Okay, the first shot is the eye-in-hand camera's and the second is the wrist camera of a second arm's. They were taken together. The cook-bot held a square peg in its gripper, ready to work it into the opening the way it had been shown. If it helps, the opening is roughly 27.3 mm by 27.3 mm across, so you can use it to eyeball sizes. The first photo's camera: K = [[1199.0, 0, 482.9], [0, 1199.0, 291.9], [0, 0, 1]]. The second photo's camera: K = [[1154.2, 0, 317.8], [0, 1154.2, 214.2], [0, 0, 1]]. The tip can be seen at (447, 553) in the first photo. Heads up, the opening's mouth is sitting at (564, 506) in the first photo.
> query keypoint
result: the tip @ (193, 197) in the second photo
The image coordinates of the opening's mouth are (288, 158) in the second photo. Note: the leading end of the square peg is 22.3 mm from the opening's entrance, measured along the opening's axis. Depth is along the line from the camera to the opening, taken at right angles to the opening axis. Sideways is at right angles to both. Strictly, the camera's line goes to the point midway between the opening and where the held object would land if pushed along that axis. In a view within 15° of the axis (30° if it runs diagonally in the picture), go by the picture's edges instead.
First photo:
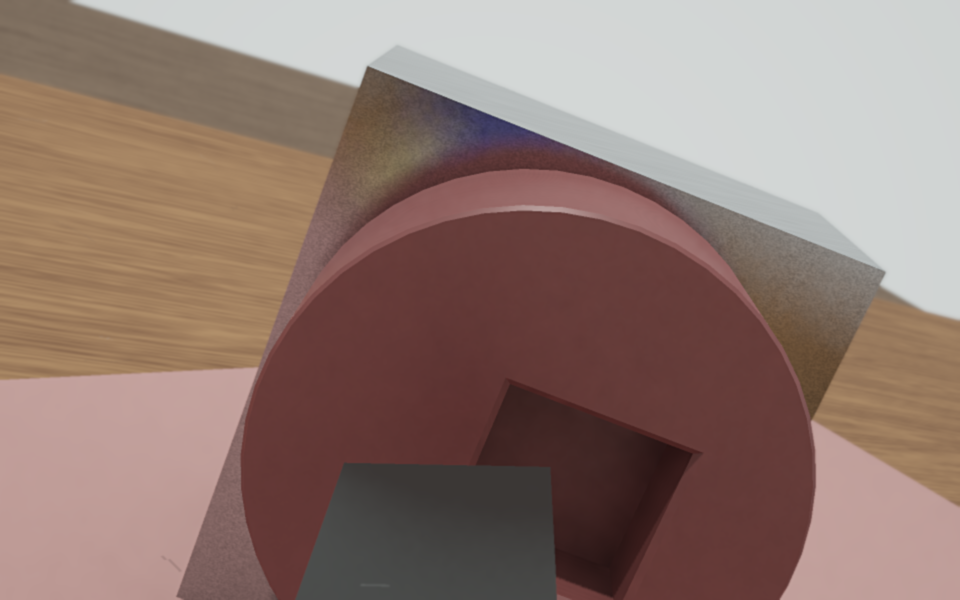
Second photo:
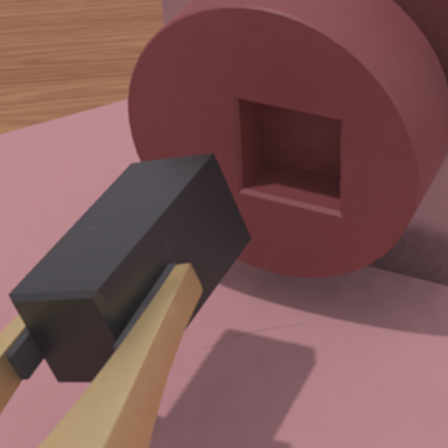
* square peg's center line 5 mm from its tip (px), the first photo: (444, 573)
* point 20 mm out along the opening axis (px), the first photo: (569, 577)
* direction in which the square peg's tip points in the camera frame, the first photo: [0.03, -0.27, 0.96]
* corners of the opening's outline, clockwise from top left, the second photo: (236, 101), (339, 122), (338, 213), (241, 190)
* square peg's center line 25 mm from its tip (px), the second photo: (143, 258)
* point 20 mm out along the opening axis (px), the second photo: (255, 201)
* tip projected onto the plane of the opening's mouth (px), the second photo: (233, 150)
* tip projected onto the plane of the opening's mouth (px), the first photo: (457, 476)

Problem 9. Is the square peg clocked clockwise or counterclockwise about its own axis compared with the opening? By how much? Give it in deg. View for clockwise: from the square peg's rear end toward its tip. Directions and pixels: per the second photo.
21° counterclockwise

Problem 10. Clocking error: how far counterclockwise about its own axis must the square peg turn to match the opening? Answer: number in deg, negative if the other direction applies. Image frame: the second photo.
-21

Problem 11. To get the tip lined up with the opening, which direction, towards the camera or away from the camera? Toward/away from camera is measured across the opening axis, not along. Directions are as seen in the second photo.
towards

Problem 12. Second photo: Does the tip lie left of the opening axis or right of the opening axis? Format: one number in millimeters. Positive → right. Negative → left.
-12.3

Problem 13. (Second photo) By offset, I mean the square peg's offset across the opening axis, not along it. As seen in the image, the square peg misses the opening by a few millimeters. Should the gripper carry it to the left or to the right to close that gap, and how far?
To the right, 12.3 mm

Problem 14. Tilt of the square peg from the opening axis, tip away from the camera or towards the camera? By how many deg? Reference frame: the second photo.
0°
